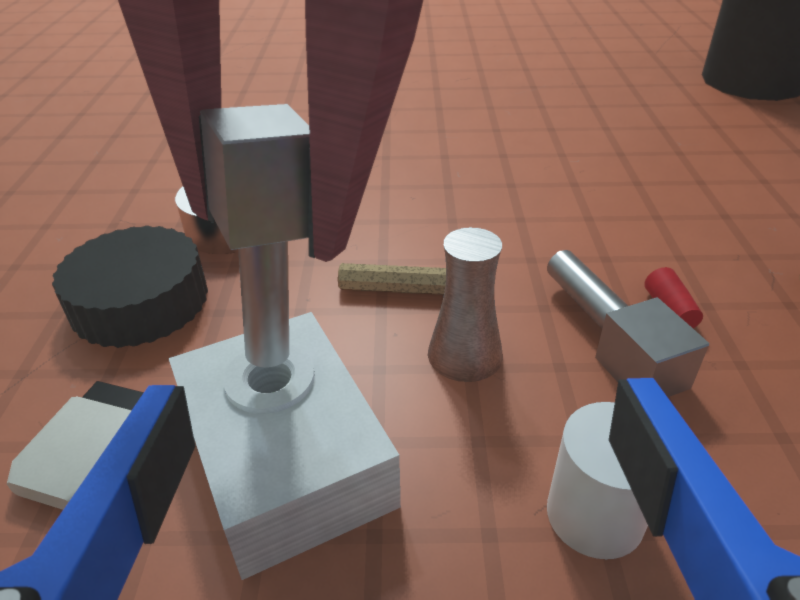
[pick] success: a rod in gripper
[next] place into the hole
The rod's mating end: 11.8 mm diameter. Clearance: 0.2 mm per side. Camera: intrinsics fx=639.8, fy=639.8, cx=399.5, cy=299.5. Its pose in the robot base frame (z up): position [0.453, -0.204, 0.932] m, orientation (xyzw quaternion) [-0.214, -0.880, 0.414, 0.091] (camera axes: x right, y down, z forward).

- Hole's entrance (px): (268, 373)
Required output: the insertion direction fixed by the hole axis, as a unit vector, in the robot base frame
[0.00, 0.00, -1.00]
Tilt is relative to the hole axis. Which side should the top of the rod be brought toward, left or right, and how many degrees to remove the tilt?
Left, 7°
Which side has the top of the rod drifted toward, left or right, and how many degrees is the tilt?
Right, 7°
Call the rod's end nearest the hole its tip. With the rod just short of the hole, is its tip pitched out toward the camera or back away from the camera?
Out toward the camera
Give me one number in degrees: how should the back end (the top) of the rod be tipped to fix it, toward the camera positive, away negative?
+4°
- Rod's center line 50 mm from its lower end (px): (260, 181)
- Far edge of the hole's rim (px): (265, 359)
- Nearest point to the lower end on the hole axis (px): (263, 349)
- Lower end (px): (267, 353)
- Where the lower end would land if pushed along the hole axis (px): (272, 377)
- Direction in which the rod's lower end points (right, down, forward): [-0.09, 0.82, 0.56]
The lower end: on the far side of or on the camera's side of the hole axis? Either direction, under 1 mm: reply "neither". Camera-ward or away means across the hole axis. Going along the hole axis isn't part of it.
Camera's side
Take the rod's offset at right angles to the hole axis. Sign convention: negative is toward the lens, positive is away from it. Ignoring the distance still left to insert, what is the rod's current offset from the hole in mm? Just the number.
-2
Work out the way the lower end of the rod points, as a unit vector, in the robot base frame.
[0.13, 0.04, -0.99]
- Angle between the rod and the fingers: 0°
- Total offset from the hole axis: 2 mm
